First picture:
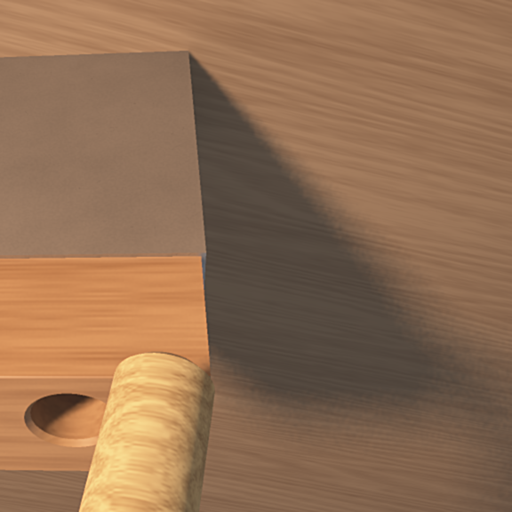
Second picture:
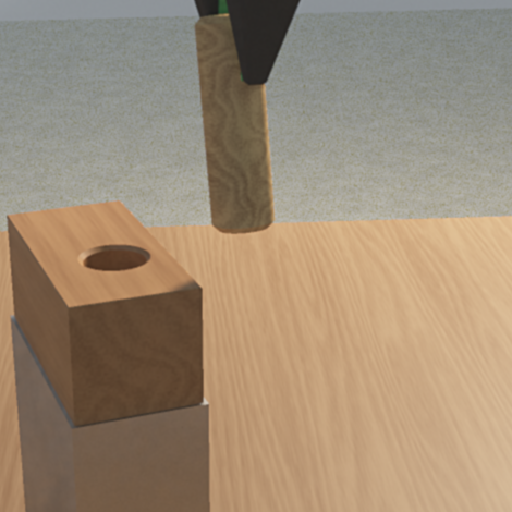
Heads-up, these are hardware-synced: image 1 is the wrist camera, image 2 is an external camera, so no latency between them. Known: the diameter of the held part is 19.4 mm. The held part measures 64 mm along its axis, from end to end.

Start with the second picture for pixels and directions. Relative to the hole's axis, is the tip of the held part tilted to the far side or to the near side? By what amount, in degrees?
Near side, 9.3 degrees

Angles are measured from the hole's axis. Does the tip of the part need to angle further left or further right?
Further left

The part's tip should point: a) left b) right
a

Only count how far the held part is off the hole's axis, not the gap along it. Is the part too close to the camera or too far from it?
Too close

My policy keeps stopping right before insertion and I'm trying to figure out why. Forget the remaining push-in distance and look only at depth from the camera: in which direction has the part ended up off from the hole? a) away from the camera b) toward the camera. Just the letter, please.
b
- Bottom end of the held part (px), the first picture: [165, 376]
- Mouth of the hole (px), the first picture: [71, 421]
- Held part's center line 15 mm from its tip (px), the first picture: [152, 444]
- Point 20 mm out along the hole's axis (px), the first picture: [64, 498]
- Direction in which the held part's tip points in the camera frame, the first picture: [0.22, -0.69, 0.69]
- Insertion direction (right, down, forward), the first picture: [0.05, -0.69, 0.72]
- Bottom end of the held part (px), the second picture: [243, 228]
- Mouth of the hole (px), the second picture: [114, 257]
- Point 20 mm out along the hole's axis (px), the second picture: [112, 197]
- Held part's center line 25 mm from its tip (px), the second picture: [237, 147]
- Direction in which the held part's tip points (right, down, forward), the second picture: [0.09, 0.97, 0.23]
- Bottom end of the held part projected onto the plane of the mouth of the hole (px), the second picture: [243, 267]
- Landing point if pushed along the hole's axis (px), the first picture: [164, 326]
